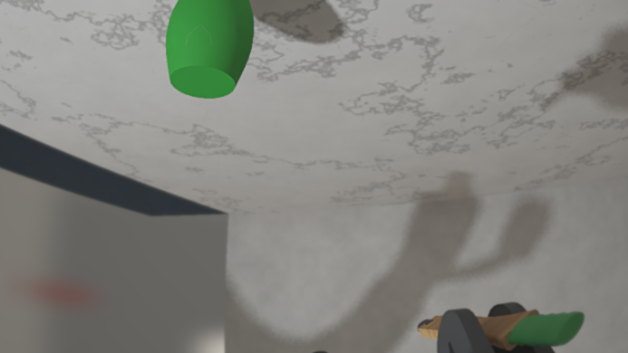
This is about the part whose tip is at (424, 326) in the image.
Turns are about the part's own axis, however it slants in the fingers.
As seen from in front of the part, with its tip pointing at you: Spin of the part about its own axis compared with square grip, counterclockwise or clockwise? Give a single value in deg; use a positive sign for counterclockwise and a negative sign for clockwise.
-30
